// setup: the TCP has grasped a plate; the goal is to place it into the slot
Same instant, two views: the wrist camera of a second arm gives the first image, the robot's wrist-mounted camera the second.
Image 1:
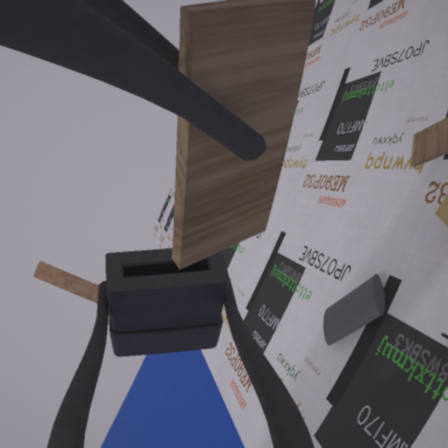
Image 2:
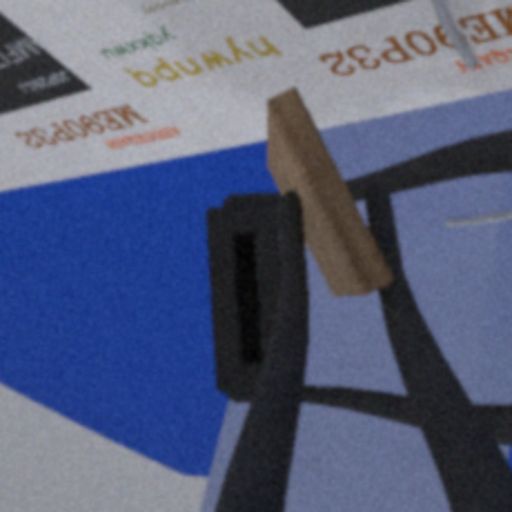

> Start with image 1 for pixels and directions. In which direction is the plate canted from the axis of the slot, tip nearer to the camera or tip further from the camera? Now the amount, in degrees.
0°

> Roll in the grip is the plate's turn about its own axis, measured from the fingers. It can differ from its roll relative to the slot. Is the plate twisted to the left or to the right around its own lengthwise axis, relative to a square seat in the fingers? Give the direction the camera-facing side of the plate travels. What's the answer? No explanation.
Right

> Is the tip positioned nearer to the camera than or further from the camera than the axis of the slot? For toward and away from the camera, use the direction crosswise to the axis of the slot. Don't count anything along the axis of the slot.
Nearer

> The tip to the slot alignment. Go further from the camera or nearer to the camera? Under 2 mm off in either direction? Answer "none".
Further

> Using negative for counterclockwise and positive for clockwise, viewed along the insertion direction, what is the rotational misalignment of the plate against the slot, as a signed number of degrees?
-23°

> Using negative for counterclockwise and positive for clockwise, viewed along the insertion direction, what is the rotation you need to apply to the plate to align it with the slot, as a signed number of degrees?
+23°

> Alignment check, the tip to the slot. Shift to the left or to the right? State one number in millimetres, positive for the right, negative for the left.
-16

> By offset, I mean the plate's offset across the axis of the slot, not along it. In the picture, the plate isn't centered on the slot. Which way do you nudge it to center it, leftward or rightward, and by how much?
Leftward, 16 mm
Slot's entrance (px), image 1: [166, 267]
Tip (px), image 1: [220, 244]
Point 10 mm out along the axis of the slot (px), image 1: [166, 248]
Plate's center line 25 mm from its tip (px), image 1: [232, 174]
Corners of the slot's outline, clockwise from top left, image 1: [123, 265], [207, 258], [209, 269], [123, 276]
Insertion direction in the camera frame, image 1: [0.02, 0.68, 0.73]
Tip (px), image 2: [309, 226]
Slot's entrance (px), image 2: [248, 298]
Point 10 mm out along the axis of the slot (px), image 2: [247, 298]
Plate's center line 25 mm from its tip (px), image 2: [315, 215]
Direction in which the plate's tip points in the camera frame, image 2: [-0.01, 0.25, 0.97]
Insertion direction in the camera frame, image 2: [-0.01, 0.25, 0.97]
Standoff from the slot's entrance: 26 mm
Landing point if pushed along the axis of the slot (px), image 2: [304, 235]
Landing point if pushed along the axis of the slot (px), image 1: [211, 296]

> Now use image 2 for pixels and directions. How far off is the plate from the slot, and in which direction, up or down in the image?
14 mm up

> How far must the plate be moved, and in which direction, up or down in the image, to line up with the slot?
14 mm down
